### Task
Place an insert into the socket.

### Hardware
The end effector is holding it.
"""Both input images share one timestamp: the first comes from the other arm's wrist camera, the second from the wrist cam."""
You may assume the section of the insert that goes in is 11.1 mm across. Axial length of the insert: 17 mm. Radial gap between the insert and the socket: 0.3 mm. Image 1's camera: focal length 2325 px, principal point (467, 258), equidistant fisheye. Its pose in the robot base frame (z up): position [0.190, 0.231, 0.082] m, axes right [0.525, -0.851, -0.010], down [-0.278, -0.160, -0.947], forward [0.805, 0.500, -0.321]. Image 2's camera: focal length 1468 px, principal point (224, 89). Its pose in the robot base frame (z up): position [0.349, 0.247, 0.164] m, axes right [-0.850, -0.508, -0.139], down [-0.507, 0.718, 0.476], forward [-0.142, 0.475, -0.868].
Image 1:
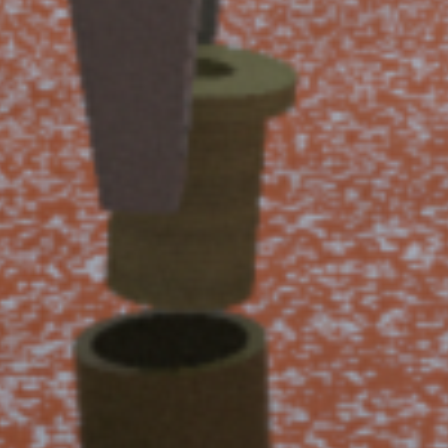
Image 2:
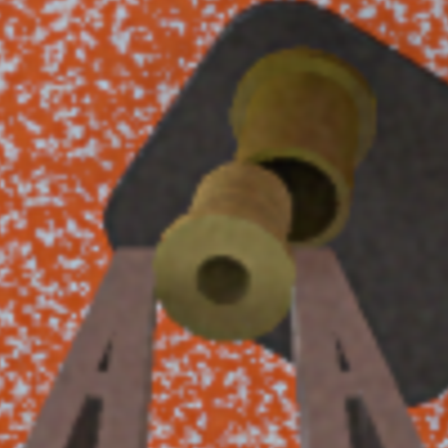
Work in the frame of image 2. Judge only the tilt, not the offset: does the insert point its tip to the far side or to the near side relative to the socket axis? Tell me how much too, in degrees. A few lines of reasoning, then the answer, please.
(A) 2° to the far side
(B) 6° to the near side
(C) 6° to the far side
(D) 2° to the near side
If it were straight, the insert would be seen about 34° from end-on
It's seen about 28° from end-on
Its tail end leans 34 - 28 = 6° to the near side, so its tip points to the far side
Answer: C
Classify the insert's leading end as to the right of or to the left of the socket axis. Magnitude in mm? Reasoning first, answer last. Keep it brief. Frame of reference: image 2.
Tip at (243, 207), socket at (288, 200)
Gap along the axis ≈ 2.5 mm
Pushed straight in, it lands at (245, 195)
Its miss has a component of 42.8 px left
Scale that way ≈ 8.73 px/mm
Offset = 42.8 / 8.73 = 4.9 mm
Answer: 4.9 mm left
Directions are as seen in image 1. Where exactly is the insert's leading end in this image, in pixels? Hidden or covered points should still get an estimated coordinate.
(179, 284)
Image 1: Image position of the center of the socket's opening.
(169, 340)
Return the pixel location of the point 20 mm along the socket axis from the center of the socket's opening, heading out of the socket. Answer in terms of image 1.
(155, 72)
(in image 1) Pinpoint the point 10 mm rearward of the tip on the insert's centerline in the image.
(188, 156)
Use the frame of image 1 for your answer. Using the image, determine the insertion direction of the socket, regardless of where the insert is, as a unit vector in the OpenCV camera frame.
[0.01, 0.95, 0.32]
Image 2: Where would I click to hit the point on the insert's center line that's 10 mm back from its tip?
(231, 249)
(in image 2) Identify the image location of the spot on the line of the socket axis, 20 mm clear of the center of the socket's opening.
(268, 305)
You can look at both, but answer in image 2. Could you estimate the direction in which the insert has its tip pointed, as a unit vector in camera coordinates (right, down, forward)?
[0.14, -0.37, 0.92]
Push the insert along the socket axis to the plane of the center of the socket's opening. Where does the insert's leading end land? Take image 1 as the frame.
(181, 316)
